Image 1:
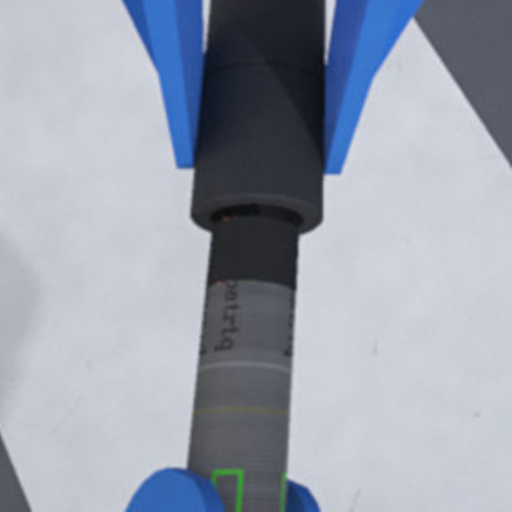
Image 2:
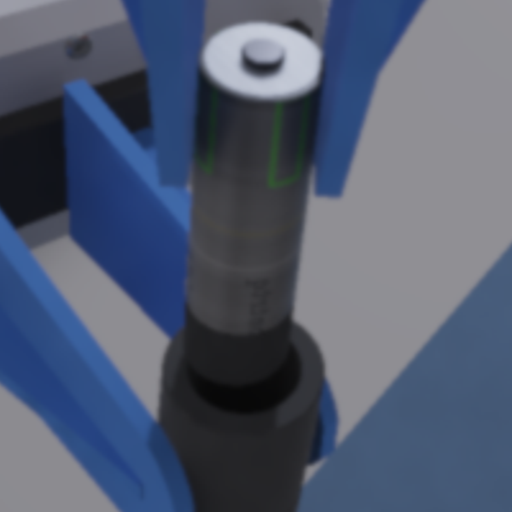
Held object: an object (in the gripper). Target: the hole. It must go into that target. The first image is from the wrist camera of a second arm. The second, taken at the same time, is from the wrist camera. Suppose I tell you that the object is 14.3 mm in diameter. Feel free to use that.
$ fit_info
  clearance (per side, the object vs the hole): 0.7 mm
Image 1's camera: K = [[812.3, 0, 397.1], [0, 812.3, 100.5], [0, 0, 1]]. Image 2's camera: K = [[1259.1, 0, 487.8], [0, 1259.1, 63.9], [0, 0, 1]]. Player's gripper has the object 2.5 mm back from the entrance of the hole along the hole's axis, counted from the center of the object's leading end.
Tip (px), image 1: (256, 229)
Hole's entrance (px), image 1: (257, 220)
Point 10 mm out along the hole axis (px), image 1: (254, 278)
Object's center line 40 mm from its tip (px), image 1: (234, 501)
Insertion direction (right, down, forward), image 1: [-0.03, -0.88, 0.47]
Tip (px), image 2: (236, 343)
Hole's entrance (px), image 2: (245, 366)
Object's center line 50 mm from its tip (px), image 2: (262, 58)
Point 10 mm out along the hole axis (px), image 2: (252, 318)
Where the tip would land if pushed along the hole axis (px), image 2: (234, 355)
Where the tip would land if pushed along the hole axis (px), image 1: (256, 215)
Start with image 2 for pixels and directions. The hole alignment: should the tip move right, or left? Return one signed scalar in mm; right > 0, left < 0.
1.6
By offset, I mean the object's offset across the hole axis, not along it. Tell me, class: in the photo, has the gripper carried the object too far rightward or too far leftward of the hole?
It has carried it too far leftward.
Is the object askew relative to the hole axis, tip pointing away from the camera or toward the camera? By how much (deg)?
0°
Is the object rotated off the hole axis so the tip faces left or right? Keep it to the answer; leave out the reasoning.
Right
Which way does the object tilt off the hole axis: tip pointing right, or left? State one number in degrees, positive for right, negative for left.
2
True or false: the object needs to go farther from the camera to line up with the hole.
False
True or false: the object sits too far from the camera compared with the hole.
True
